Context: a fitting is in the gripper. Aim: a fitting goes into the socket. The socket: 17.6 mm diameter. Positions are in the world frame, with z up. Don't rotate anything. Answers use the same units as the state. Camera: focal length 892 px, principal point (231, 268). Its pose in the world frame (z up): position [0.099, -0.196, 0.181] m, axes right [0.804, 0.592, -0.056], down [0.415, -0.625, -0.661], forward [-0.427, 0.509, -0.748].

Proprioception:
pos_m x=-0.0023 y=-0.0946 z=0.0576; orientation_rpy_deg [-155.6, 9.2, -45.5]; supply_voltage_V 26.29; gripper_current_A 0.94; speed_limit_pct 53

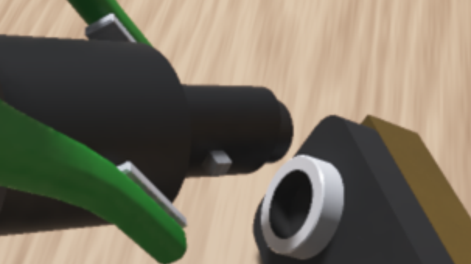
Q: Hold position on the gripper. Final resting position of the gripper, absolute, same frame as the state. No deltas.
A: x=-0.0023 y=-0.0946 z=0.0576
